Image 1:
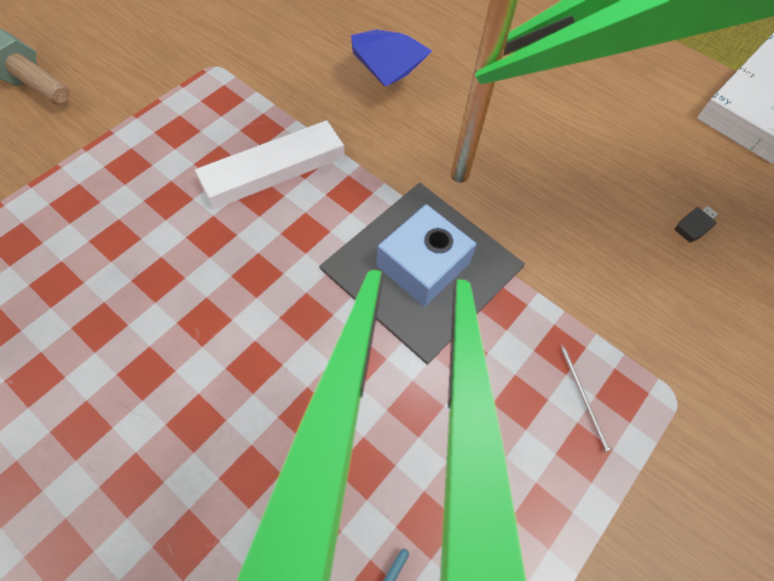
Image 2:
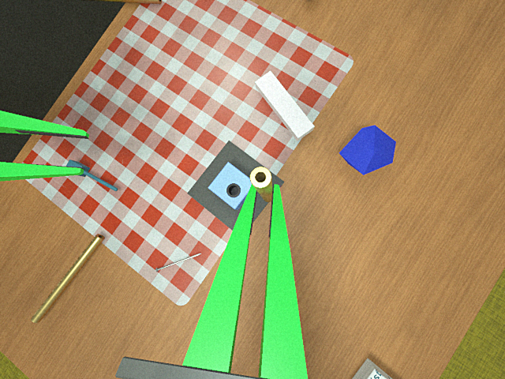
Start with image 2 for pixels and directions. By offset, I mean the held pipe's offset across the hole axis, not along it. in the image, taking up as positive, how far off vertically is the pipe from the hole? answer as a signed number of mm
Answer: -8.1 mm
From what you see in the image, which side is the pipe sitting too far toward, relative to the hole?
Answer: The right
